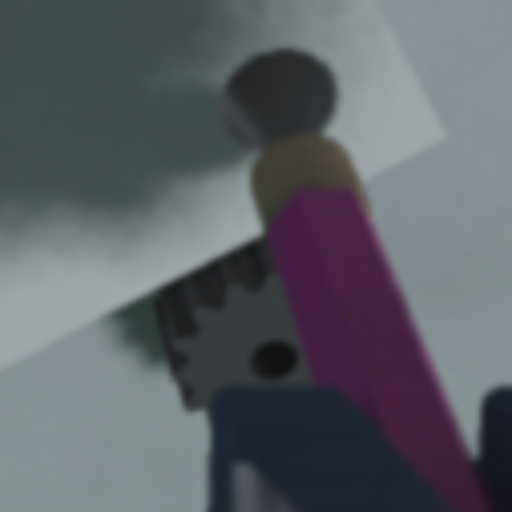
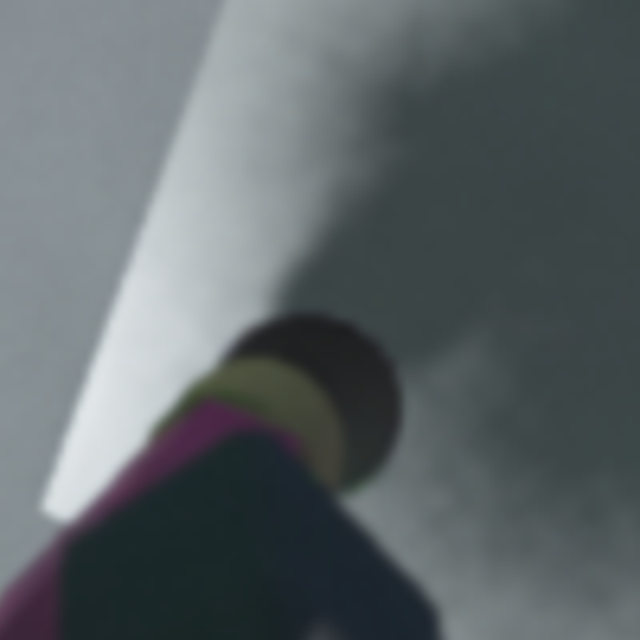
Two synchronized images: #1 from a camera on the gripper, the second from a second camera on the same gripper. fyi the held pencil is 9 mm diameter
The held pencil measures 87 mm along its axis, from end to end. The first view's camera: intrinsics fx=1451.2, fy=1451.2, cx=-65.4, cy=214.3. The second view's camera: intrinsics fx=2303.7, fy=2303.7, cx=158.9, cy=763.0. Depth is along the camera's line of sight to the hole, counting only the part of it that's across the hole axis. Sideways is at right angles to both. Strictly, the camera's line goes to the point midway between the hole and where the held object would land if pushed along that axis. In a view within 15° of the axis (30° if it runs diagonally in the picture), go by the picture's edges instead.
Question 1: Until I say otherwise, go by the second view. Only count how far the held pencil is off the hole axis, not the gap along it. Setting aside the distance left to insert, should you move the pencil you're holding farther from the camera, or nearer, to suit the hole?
Farther
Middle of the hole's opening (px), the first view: (279, 103)
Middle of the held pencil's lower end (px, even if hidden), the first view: (298, 170)
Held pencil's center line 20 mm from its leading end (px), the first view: (352, 314)
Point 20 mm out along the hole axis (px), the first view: (330, 209)
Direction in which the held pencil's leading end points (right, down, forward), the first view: [0.00, -0.57, 0.82]
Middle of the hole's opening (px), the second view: (306, 410)
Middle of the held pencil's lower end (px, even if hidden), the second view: (260, 440)
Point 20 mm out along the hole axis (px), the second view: (249, 549)
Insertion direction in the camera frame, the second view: [0.19, -0.46, 0.87]
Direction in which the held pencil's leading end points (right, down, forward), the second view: [0.24, -0.39, 0.89]
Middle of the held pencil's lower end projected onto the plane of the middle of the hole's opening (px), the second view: (287, 380)
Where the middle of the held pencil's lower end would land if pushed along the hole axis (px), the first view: (276, 121)
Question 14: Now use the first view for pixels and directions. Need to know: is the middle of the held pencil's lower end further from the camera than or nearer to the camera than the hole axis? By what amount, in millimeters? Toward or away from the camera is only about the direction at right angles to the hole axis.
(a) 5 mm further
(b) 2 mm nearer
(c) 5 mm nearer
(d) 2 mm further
d
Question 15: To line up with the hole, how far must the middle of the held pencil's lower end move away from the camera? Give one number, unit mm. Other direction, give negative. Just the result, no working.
-2
